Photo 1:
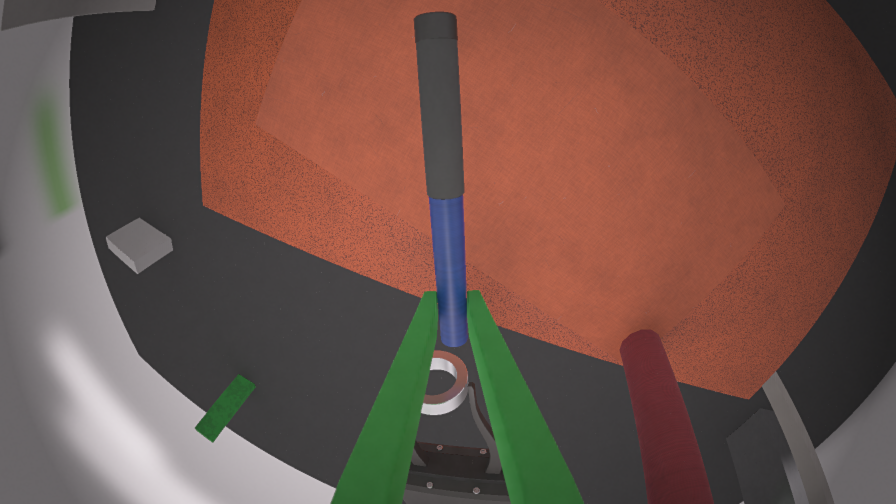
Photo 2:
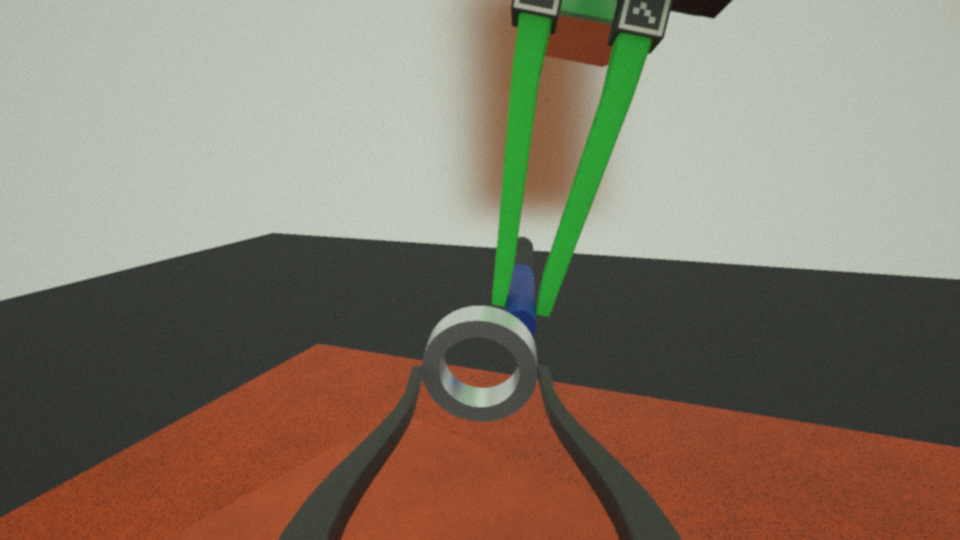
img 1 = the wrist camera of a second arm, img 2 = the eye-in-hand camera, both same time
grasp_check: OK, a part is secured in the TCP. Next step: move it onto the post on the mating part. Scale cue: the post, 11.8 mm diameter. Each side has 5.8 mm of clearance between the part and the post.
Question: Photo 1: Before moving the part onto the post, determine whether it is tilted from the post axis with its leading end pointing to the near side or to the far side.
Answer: Near side
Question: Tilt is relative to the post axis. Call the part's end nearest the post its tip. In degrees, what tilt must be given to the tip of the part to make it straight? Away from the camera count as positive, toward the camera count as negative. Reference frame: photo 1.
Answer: +5°
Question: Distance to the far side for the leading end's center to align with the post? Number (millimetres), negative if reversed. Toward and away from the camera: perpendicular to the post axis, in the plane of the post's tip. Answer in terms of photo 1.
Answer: -2.8
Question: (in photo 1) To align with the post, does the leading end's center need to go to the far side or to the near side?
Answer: Near side
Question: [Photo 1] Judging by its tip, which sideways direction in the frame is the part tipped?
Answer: Left
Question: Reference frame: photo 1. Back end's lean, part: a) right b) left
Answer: a
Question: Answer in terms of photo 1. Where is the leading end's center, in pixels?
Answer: [433, 375]
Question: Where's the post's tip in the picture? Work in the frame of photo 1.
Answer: [454, 337]
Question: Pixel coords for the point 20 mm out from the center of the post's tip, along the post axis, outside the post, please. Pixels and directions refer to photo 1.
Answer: [456, 367]
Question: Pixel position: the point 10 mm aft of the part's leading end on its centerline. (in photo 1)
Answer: [435, 386]
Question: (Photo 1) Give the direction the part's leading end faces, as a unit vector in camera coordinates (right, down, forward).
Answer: [-0.07, -0.84, -0.54]
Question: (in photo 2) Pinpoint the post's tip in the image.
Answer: [519, 325]
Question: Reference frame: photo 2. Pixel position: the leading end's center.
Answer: [481, 355]
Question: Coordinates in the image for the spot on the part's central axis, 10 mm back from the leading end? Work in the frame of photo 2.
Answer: [479, 372]
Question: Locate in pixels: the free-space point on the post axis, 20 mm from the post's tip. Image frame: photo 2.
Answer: [519, 348]
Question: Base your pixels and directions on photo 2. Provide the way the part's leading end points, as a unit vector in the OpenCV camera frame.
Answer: [0.07, -0.35, 0.93]
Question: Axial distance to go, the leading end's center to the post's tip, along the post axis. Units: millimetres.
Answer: 27.6 mm
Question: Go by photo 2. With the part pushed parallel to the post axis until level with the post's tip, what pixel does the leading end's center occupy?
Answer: [487, 323]
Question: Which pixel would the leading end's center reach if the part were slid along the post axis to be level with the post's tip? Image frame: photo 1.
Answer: [428, 335]
